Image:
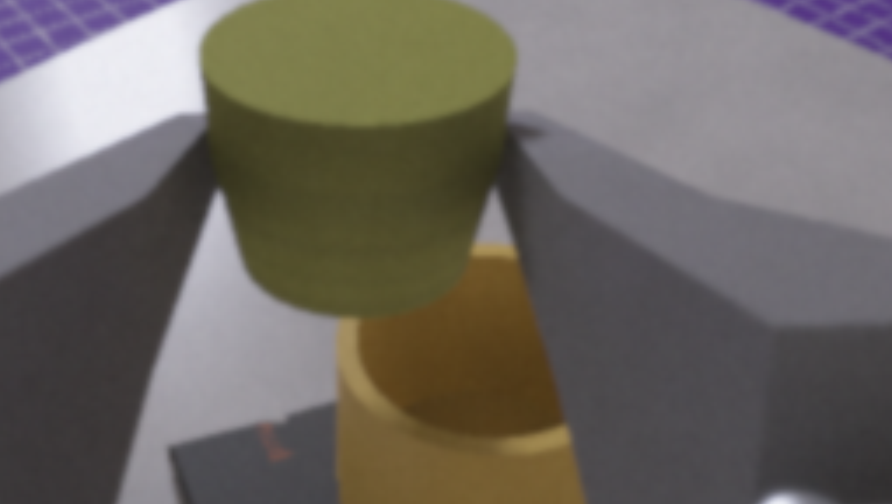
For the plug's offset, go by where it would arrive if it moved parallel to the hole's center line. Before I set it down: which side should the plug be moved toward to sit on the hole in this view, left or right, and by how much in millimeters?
Right, 17.6 millimeters

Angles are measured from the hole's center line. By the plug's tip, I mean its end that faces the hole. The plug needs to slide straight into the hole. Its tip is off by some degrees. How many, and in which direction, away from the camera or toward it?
4 degrees, toward the camera.

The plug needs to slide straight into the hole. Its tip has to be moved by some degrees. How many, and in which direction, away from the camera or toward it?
4 degrees, away from the camera.
